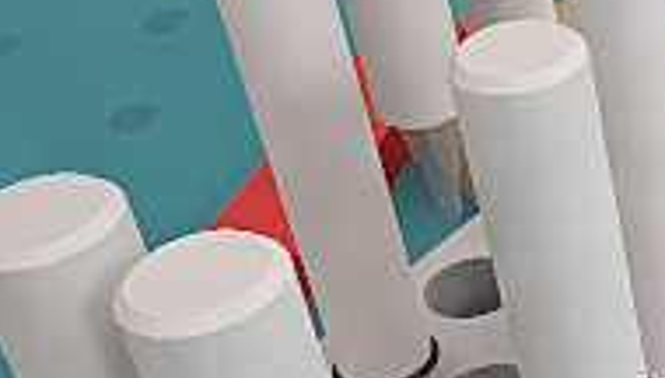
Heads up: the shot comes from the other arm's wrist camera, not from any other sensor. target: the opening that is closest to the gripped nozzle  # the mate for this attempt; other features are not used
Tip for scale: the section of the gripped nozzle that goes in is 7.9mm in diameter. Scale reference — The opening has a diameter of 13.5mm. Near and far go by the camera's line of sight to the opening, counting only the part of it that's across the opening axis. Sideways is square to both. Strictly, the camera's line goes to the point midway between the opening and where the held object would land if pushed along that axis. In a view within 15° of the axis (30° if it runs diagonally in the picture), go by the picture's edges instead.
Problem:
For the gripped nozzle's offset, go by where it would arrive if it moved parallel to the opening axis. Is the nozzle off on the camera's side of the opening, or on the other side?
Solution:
the other side
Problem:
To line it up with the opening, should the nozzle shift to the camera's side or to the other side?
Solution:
the camera's side
